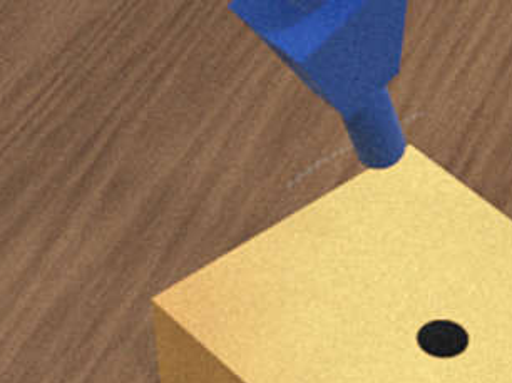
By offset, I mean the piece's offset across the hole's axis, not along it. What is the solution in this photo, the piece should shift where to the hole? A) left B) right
B

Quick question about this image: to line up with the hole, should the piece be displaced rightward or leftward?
It should be displaced rightward.

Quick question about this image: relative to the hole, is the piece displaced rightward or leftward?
It's displaced leftward.

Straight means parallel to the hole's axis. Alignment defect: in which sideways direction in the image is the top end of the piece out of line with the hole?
Left

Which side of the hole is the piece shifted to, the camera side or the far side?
The far side, 4.2 mm.

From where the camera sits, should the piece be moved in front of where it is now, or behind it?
in front

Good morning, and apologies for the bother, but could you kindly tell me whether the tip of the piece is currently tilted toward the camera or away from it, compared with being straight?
Away

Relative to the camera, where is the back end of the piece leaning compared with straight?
Toward the camera
